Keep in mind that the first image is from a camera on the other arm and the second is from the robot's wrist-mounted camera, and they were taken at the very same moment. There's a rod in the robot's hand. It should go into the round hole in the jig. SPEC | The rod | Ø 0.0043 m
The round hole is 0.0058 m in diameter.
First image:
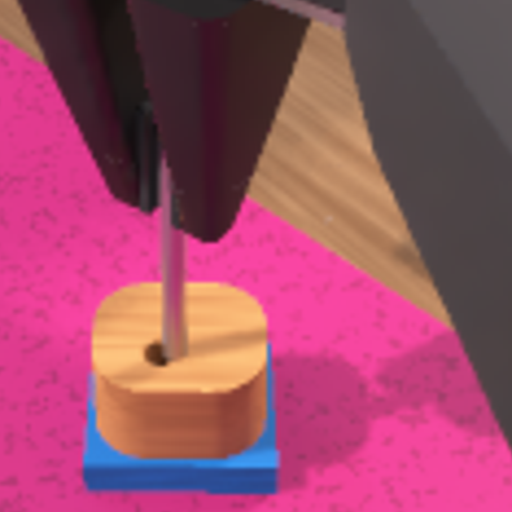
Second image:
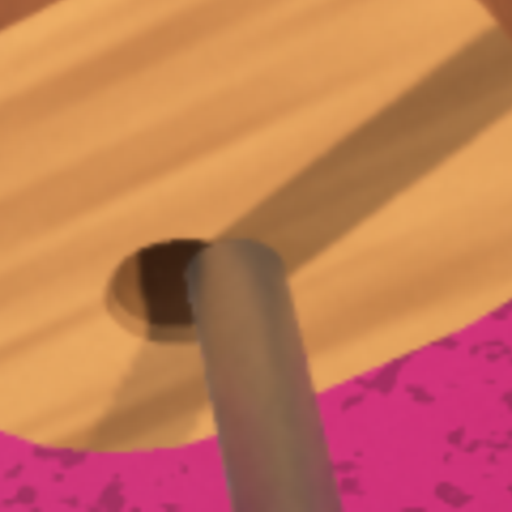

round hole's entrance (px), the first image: (160, 351)
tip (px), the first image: (175, 352)
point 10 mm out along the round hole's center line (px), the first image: (159, 309)
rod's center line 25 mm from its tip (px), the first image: (172, 243)
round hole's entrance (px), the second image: (181, 292)
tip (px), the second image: (235, 273)
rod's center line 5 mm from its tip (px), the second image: (259, 385)
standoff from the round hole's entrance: 0.1 mm
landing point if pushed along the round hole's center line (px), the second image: (234, 270)
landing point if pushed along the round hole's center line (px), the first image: (175, 352)
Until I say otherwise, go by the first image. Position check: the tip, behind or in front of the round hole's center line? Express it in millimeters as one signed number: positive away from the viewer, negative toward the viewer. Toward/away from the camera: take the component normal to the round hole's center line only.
-0.3
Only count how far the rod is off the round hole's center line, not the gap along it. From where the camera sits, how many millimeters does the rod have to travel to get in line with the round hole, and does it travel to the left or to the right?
2.6 mm, to the left
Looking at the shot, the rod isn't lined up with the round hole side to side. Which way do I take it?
Left
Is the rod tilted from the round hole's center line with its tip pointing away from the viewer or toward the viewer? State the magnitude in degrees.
0°
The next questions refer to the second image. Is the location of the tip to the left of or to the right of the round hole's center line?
right
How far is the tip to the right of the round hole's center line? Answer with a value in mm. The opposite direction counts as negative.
2.5
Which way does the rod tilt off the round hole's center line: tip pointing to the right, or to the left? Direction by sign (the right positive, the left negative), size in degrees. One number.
0
